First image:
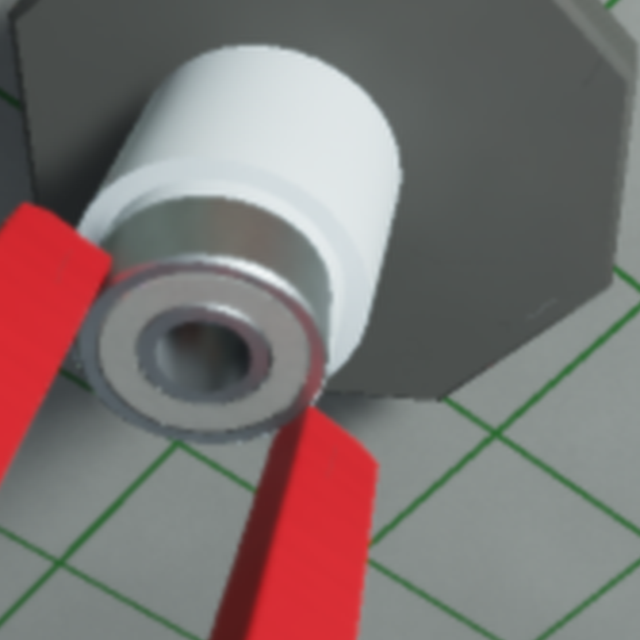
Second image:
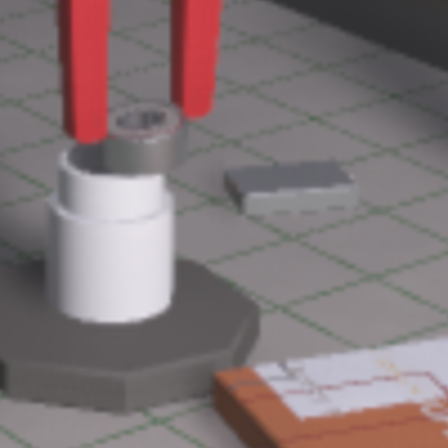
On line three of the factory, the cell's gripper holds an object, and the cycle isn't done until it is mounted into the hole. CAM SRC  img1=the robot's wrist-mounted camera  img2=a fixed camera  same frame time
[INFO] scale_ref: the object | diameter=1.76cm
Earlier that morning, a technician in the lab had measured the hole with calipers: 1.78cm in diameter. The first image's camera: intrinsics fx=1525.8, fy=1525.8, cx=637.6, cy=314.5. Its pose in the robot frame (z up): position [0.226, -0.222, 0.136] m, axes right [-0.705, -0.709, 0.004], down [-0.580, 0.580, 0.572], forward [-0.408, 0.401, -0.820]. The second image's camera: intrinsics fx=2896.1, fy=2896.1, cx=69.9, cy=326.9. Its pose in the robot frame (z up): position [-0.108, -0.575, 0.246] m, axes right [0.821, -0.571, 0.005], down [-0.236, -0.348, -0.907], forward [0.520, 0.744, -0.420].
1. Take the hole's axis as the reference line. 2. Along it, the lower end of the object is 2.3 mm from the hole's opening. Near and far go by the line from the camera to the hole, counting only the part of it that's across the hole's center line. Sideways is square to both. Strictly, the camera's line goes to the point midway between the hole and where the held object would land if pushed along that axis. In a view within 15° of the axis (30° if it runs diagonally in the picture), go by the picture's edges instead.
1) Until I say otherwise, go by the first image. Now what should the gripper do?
Swing the object's tail end 7.5° to the left, pivoting on its leading end. Move the object 7 mm further from the camera. Then push it straight in.
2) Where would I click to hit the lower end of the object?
(214, 291)
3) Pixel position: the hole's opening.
(198, 347)
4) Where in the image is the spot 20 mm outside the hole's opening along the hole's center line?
(130, 519)
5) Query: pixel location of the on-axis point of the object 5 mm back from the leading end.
(207, 332)
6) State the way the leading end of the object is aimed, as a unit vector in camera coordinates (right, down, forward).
[-0.12, -0.62, 0.78]
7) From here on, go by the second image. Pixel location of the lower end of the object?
(143, 155)
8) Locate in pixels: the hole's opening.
(111, 158)
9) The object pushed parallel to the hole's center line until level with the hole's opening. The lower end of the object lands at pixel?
(143, 166)
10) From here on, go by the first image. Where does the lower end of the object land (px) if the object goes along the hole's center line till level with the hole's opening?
(221, 274)
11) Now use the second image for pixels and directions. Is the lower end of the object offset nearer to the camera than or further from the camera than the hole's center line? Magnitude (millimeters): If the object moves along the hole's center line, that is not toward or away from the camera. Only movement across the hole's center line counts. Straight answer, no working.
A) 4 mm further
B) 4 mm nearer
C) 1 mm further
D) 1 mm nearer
B
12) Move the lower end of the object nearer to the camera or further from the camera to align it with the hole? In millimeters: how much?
Further, 4 mm
